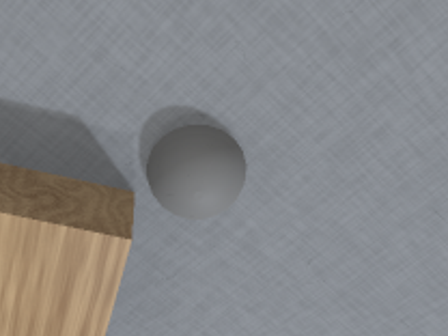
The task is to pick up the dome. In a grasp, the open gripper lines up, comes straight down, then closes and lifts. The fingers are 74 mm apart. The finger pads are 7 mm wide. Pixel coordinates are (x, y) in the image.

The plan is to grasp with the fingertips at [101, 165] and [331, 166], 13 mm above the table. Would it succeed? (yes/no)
no
